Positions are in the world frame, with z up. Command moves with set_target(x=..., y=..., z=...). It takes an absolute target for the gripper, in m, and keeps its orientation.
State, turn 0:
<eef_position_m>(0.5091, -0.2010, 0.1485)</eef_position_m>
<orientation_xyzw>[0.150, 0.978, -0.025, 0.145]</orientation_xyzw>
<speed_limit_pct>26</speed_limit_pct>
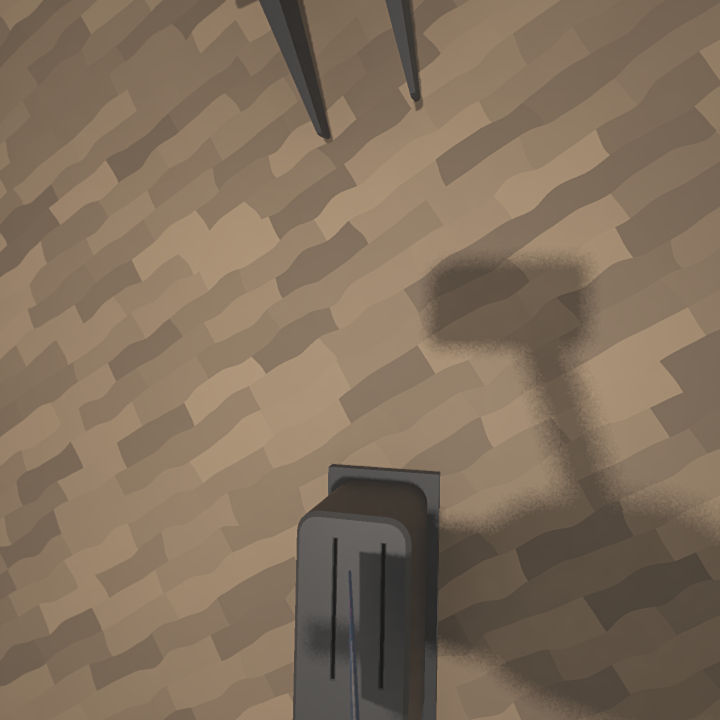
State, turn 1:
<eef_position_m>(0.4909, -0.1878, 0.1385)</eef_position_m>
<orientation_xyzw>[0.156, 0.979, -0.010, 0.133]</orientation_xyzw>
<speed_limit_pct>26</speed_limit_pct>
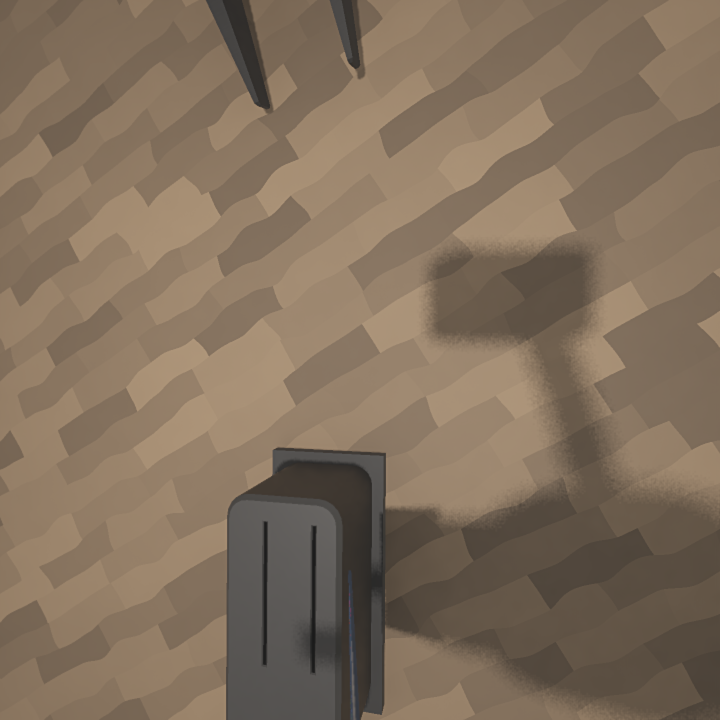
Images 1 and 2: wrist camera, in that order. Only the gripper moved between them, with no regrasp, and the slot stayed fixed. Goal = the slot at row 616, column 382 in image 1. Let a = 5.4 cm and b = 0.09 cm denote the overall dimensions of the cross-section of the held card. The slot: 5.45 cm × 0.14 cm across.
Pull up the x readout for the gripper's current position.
0.4909
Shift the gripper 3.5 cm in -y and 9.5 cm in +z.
set_target(x=0.4909, y=-0.2228, z=0.2335)
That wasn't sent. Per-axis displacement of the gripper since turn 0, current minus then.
(-0.0182, 0.0132, -0.0100)
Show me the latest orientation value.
[0.156, 0.979, -0.010, 0.133]
